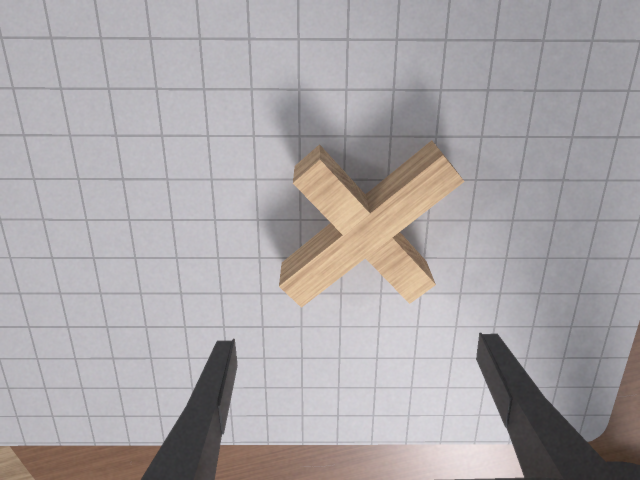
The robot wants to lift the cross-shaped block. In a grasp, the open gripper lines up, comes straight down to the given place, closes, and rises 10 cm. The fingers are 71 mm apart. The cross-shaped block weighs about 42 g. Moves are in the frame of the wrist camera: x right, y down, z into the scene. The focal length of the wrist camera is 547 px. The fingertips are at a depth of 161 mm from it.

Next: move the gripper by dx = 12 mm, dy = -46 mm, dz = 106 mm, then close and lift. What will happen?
It's held firmly, and lifts cleanly.
